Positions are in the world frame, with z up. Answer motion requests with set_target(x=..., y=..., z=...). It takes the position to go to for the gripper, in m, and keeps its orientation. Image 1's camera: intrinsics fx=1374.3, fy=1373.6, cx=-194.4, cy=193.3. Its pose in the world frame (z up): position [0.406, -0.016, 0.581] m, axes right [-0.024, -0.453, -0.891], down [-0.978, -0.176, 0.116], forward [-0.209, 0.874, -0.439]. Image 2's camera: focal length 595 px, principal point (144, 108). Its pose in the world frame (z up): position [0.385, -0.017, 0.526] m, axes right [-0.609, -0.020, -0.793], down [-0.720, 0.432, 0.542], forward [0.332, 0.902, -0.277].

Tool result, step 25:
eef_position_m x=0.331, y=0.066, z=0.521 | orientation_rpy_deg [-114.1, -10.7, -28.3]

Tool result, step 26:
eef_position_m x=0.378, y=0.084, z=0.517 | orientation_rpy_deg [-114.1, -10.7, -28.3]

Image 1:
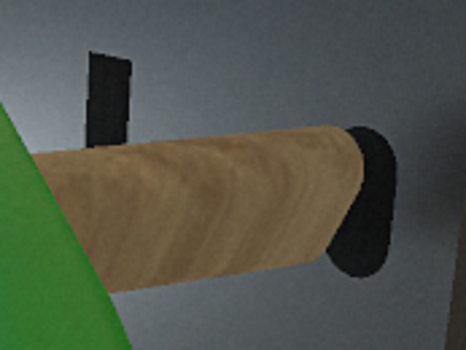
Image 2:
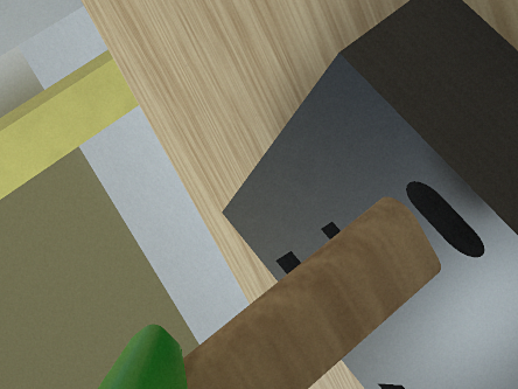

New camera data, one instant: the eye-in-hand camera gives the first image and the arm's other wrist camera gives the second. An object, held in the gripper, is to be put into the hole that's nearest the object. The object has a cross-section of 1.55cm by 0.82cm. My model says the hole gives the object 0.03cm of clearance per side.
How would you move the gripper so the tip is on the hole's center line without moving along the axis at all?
set_target(x=0.376, y=0.085, z=0.517)
